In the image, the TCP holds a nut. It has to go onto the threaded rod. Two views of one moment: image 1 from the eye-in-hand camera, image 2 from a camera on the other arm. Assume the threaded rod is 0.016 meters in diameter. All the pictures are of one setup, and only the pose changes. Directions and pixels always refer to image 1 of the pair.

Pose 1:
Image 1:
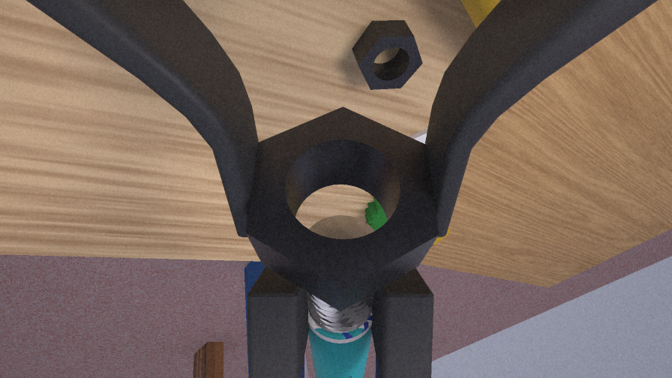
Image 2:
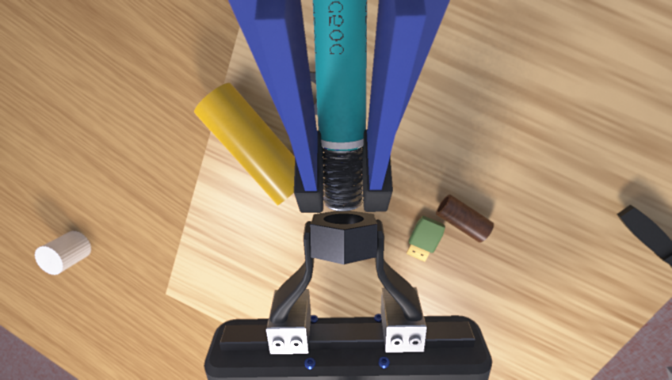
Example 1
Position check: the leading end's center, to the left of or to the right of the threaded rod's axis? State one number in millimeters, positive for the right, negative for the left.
0

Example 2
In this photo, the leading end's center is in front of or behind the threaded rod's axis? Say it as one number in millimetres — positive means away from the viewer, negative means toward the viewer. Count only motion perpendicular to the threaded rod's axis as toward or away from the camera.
0

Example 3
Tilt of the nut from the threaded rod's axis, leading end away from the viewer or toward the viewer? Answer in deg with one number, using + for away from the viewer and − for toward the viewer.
+12

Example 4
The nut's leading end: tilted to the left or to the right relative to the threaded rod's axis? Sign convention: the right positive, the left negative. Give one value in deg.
-1

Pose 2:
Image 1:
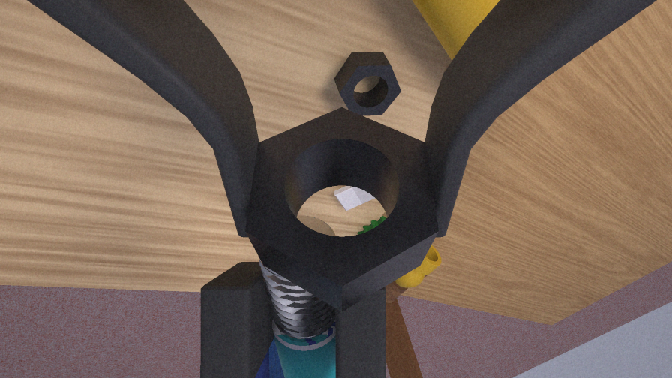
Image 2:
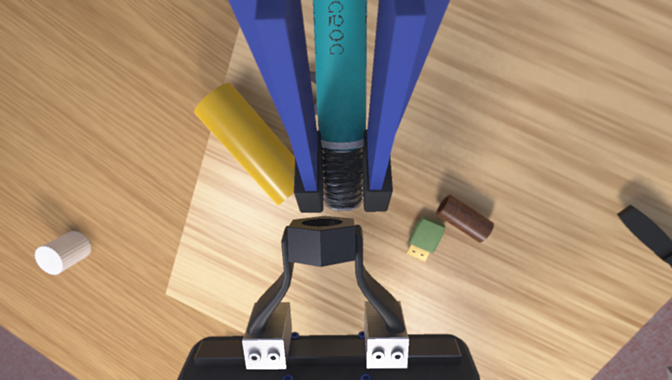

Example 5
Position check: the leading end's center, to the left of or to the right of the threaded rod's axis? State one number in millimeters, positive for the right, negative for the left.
+8

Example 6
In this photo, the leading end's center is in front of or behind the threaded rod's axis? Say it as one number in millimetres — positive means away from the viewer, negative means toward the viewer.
-3

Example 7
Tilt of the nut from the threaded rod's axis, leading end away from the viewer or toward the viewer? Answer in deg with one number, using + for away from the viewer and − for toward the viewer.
+17

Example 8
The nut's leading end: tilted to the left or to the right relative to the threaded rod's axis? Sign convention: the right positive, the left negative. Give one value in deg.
+2

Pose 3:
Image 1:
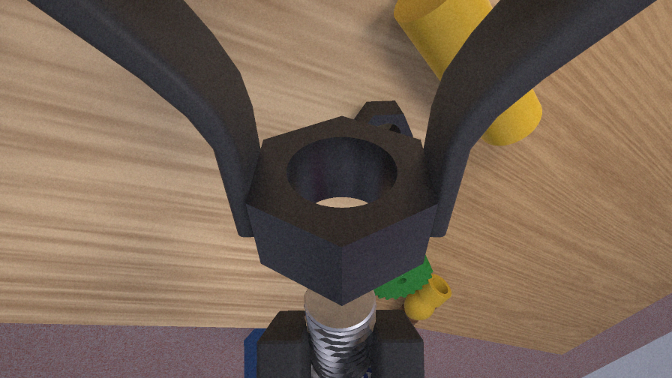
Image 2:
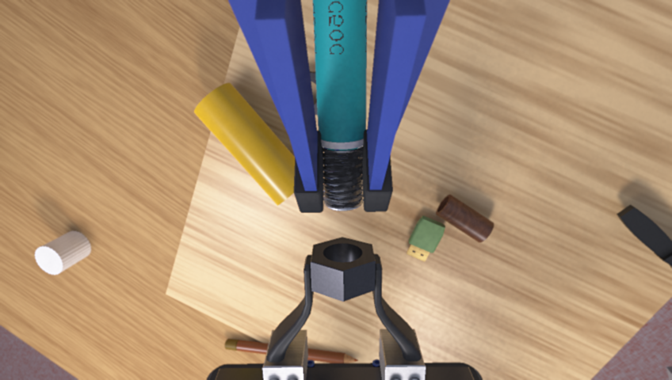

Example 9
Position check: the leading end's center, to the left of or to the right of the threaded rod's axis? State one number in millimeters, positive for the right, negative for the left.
+1

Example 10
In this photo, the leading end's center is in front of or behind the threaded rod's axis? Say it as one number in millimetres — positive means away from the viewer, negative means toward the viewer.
-2

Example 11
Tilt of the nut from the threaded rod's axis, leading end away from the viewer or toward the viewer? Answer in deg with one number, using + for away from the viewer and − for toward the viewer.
+4

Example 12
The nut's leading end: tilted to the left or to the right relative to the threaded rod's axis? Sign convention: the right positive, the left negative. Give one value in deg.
0
